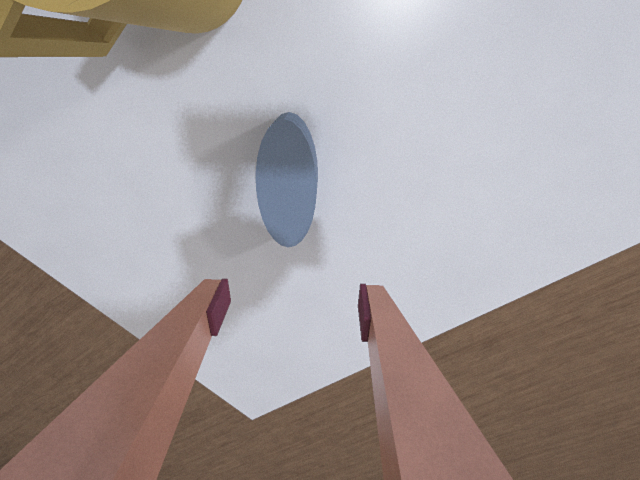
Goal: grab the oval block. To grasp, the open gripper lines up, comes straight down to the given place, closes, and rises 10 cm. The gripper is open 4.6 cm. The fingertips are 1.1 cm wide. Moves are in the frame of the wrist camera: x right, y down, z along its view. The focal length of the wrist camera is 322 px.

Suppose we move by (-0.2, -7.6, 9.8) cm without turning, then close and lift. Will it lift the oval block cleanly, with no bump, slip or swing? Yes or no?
No
